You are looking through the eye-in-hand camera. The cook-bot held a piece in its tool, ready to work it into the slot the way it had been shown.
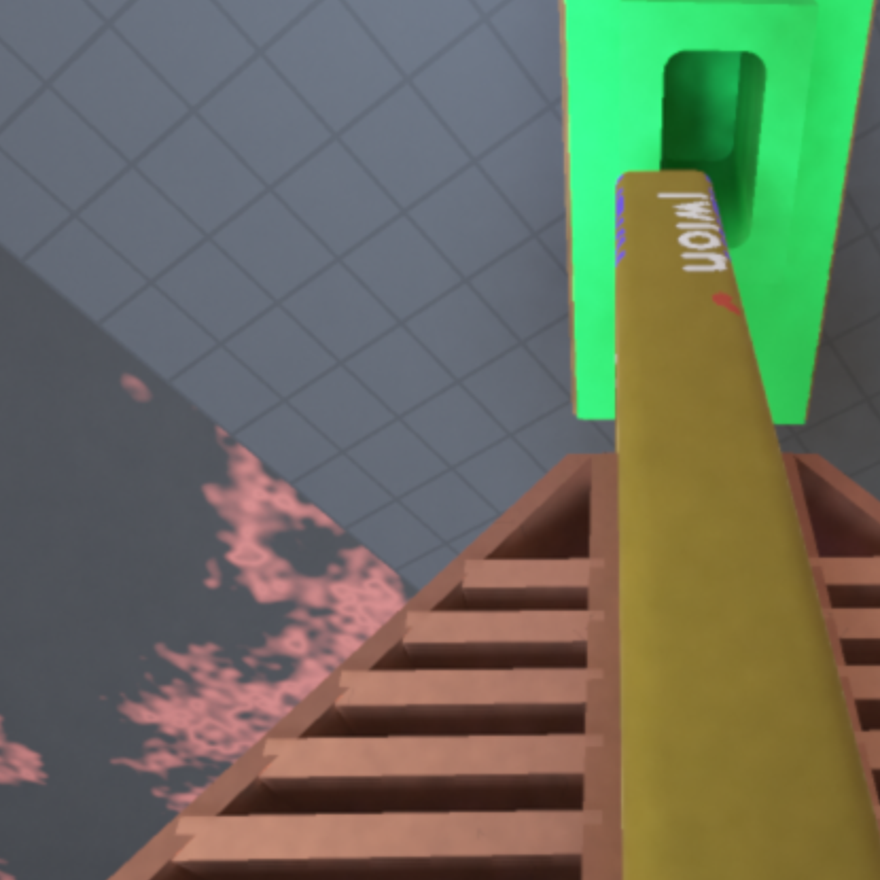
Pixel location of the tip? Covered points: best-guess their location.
(660, 268)
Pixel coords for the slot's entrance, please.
(709, 156)
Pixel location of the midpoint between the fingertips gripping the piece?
(685, 512)
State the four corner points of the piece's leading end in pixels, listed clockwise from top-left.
(619, 172), (707, 173), (695, 351), (618, 351)
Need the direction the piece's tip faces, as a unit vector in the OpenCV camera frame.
[-0.03, -0.57, 0.82]
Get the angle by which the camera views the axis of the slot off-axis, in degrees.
20
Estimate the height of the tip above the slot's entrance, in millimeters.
16.7
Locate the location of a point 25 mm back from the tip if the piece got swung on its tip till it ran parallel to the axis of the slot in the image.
(660, 392)
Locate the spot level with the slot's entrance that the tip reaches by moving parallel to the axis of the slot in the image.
(659, 210)
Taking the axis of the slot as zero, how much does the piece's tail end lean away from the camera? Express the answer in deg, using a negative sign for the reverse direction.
0
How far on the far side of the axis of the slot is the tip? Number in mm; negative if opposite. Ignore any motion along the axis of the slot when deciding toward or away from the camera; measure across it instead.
6.9
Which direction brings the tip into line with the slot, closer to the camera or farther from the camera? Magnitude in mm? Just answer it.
6.9 mm closer
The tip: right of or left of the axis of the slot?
left
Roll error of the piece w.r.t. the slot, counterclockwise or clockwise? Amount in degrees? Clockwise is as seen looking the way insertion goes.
0°
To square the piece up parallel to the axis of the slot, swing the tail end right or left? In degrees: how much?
3° left
